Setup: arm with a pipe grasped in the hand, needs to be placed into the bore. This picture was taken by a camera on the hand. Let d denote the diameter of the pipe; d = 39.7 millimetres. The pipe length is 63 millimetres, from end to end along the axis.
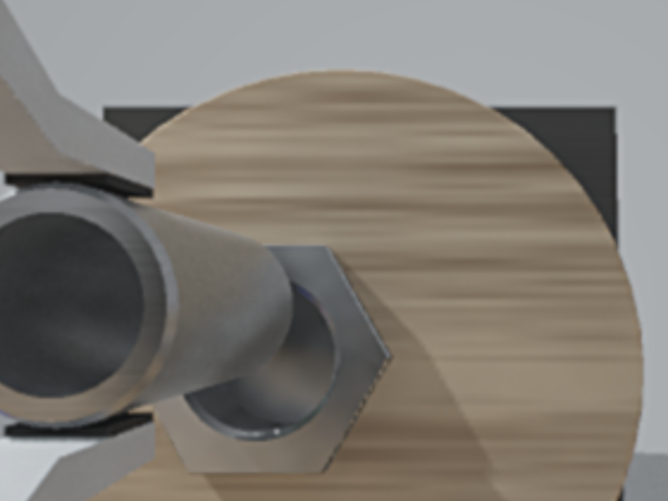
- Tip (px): [217, 305]
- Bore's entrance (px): [257, 357]
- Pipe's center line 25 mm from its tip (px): [170, 305]
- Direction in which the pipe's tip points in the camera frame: [0.00, 0.00, 1.00]
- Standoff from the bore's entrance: 0.0050 m
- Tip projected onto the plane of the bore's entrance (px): [225, 306]
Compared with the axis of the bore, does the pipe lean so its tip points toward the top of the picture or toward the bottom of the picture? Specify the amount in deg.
4 degrees up
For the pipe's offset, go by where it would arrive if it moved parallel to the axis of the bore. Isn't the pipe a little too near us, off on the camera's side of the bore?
No
